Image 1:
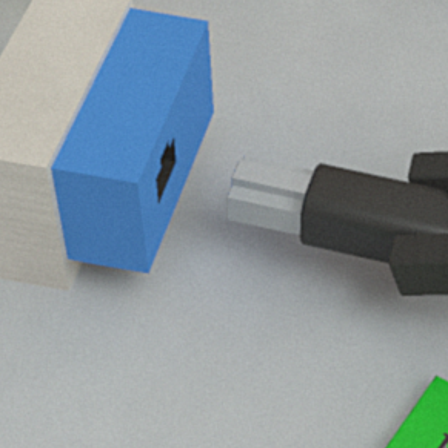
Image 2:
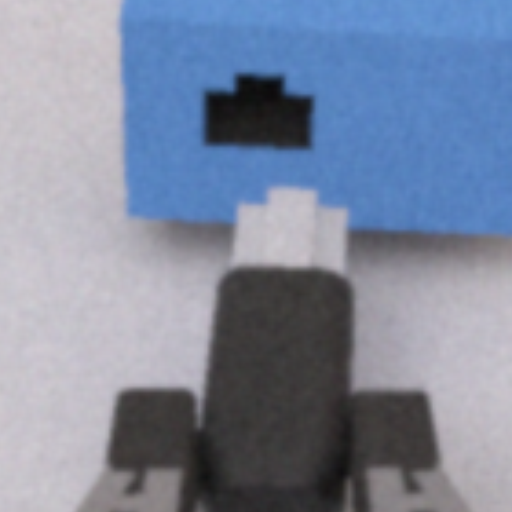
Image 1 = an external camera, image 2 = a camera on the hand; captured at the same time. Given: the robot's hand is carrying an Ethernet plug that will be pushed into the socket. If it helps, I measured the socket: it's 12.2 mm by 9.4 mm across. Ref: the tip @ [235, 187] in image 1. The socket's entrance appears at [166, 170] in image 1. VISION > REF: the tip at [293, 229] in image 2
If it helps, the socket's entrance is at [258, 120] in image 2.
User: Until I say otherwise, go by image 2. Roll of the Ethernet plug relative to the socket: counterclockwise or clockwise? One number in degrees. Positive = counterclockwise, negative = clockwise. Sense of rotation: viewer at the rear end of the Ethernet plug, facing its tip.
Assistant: 2
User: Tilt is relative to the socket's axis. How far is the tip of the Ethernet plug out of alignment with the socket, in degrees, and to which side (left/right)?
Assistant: 2 degrees, right
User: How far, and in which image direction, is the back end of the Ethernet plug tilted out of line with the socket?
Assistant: 2° to the left
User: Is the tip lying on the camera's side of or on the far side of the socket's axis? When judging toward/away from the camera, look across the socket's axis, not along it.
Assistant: far side
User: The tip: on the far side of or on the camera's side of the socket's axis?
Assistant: far side
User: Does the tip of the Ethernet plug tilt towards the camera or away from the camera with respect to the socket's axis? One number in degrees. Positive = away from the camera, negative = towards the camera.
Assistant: -1
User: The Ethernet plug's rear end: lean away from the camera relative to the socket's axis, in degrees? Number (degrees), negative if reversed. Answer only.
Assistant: 1
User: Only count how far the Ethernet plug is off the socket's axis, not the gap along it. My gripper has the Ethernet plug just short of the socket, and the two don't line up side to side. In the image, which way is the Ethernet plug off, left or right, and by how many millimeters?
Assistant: Right, 4.2 mm
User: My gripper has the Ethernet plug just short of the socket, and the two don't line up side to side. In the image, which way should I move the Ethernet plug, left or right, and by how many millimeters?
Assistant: Left, 4.2 mm
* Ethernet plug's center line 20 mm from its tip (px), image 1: [333, 208]
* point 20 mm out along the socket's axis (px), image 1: [267, 187]
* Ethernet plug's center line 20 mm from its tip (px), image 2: [283, 345]
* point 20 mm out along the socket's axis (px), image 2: [253, 222]
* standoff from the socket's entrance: 12.4 mm
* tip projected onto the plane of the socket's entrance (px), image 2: [294, 167]
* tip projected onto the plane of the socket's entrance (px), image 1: [174, 176]
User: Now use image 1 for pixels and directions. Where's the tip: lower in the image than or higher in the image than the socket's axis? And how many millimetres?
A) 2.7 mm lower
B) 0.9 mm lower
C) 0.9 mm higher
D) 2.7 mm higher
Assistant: B
